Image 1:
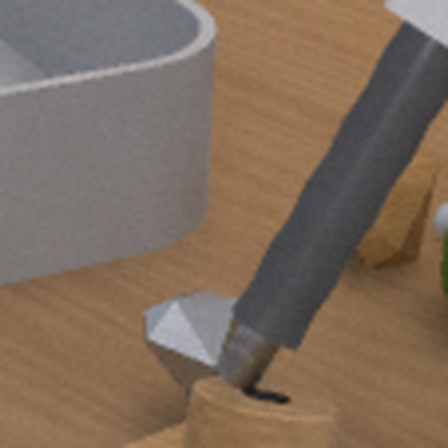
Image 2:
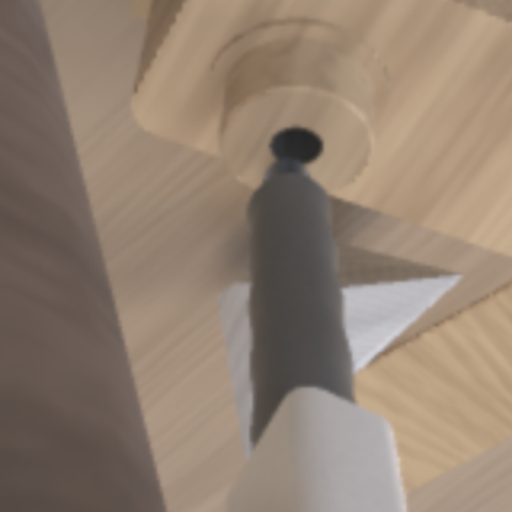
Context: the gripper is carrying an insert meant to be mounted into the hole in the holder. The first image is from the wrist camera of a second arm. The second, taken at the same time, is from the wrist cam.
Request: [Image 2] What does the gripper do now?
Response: Swing the insert's back end 4 degrees left and 19 degrees away from the camera, pivoting on its leading end. Move the insert 1 mm right and 4 mm towards the camera. Then push it straight in.
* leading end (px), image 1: (234, 380)
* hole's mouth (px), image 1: (267, 396)
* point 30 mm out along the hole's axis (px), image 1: (315, 145)
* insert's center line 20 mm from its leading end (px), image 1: (319, 236)
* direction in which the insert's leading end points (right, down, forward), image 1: [-0.48, 0.81, 0.35]
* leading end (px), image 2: (286, 179)
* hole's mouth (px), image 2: (296, 146)
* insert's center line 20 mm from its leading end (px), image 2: (294, 279)
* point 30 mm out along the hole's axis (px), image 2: (286, 389)
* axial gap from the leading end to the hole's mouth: 1 mm
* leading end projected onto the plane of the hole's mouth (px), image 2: (286, 172)
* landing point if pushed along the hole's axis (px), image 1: (232, 388)

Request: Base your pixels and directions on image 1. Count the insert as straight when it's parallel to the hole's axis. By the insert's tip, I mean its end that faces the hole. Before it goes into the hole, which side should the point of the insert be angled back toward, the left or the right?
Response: It should be angled back toward the right.

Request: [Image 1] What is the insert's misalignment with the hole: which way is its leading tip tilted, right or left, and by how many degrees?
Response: Left, 20 degrees
